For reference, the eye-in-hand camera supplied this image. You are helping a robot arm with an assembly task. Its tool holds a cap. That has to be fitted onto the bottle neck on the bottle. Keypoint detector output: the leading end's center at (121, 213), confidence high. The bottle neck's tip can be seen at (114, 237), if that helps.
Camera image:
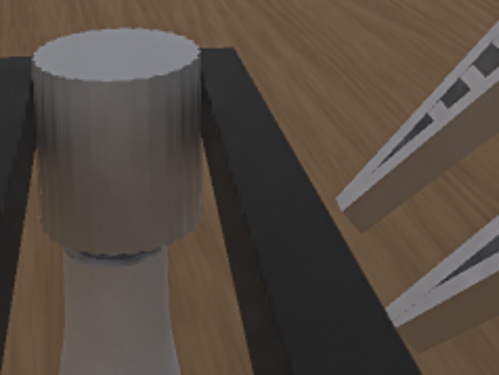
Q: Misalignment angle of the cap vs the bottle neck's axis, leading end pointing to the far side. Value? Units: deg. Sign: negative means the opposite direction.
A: 0

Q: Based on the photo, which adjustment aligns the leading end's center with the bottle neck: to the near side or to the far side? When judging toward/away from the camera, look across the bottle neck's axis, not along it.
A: far side

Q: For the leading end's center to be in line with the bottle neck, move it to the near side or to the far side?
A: far side

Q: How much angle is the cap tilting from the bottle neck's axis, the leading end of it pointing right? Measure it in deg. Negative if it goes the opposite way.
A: 0

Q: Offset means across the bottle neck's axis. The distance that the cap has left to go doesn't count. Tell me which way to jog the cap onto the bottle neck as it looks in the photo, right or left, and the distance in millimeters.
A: Left, 1.0 millimeters

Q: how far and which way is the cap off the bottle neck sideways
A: 1.0 mm right
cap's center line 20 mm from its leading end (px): (117, 70)
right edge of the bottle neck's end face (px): (166, 234)
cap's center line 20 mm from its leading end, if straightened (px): (117, 70)
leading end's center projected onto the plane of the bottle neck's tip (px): (122, 252)
